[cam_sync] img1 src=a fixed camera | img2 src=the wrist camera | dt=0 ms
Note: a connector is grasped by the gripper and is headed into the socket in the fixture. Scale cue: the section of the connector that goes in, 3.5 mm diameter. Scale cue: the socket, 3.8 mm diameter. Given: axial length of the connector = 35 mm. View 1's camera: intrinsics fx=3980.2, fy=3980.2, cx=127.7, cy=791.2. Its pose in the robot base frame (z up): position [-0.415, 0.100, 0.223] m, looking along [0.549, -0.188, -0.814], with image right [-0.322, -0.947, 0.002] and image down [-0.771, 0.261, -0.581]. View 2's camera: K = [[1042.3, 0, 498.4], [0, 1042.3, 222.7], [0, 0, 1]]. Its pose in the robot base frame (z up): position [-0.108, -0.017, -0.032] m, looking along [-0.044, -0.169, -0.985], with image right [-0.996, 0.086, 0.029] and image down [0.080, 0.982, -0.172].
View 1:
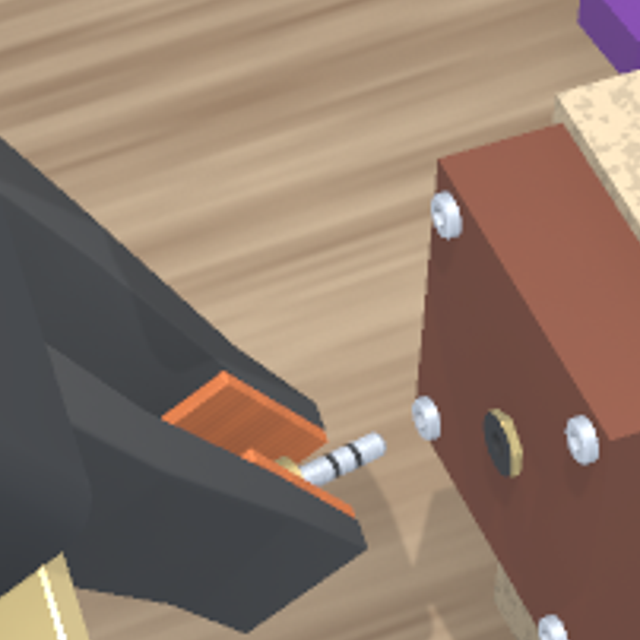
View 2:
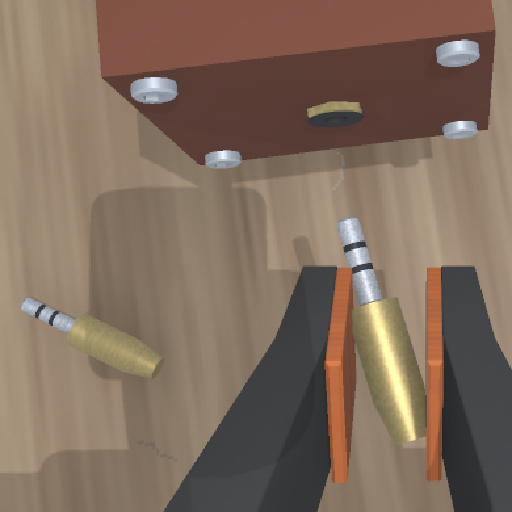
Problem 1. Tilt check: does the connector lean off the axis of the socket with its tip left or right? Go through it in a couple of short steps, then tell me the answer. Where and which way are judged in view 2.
Tip at (346, 218)
30 mm back along its center line: (402, 407)
If it were straight, that would be at (368, 415)
The difference has a component of 34.7 px right
At about 6.77 px/mm, that's 34.7 / 6.77 = 5.1 mm
Its back end leans asin(5.1 / 30) = 10° that way, so its tip points left
Final answer: left
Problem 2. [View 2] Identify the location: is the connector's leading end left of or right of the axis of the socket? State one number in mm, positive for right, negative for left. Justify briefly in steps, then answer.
Tip at (346, 218), socket at (335, 119)
Gap along the axis ≈ 18.6 mm
Pushed straight in, it lands at (333, 102)
Its miss has a component of 0.9 px left
Scale that way ≈ 6.28 px/mm
Offset = 0.9 / 6.28 = 0.1 mm
Final answer: -0.1
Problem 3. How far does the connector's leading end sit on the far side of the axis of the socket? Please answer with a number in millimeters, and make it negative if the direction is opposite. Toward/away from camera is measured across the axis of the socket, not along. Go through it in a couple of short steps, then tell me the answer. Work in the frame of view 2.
View 2: tip at (346, 218), socket at (335, 119)
View 1: tip at (381, 442), socket at (498, 444)
Let g be the gap along the axis, d the offset away from view 2's camera, and s the offset to the right in view 2
s ≈ -0.1 mm
In view 2 it looks 15.3 mm out along the axis: 0.96 g + 0.28 d = 15.3
In view 1 it looks -5.0 mm across the axis (down is positive): 0.52 d + 0.85 s = -5.0
Solving: g = 18.7 mm, d = -9.5 mm
Final answer: -9.5
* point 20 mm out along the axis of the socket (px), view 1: (366, 485)
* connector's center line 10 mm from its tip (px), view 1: (319, 471)
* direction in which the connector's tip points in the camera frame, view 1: [0.85, -0.42, 0.31]
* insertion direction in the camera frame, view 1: [0.93, -0.30, 0.22]
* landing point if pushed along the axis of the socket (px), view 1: (505, 404)
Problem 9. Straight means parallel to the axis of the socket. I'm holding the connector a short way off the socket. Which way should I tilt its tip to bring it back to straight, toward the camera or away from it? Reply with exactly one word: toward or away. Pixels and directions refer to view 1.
toward
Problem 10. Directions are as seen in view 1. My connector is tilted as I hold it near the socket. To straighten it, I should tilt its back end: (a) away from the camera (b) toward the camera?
a
